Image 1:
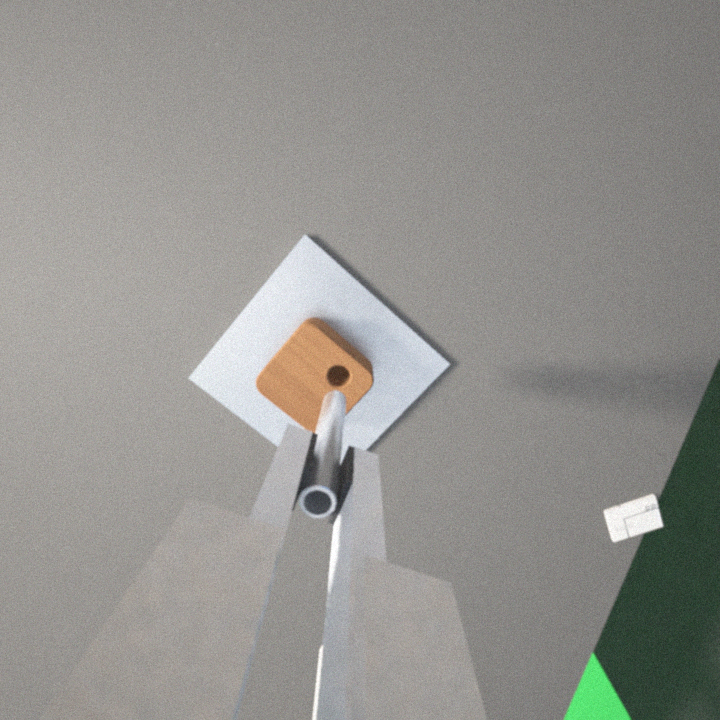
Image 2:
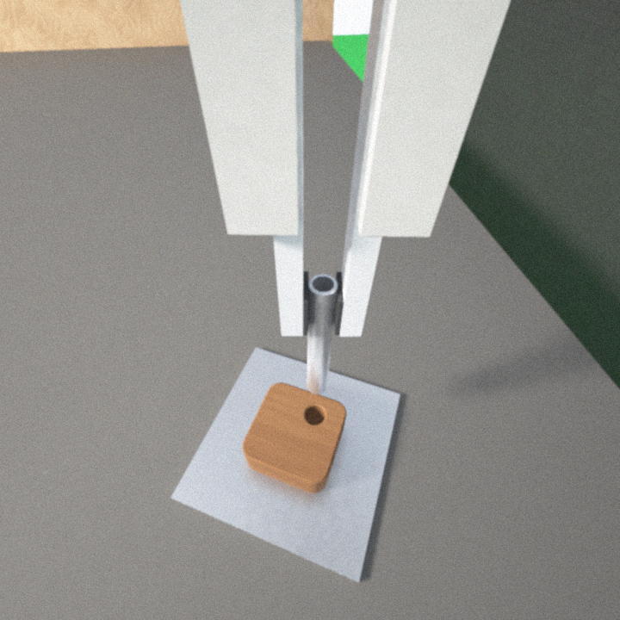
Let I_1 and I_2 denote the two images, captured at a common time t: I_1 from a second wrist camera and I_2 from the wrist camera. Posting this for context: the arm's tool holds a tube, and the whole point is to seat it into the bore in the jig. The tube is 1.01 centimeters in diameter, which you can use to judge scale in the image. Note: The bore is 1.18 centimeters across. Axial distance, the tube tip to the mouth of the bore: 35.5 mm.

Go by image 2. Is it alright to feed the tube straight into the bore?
Yes. It's lined up and straight, so guide it straight in.

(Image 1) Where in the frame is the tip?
[335, 401]

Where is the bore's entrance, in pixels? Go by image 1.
[339, 376]

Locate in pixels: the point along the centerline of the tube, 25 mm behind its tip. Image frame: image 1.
[330, 425]

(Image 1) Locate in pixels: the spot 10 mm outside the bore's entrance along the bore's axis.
[337, 382]

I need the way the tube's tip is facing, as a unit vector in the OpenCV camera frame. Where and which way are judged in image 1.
[0.00, -0.27, 0.96]

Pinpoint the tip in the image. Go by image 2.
[317, 385]

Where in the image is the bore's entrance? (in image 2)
[315, 414]

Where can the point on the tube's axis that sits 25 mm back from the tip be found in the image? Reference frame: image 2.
[318, 358]

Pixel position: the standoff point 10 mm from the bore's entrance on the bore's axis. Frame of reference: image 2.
[315, 407]

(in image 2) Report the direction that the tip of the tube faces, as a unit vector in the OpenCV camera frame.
[-0.02, 0.64, 0.76]

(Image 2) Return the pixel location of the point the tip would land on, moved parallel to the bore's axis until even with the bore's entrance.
[315, 414]

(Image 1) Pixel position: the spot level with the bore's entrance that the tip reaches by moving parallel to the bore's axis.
[339, 376]
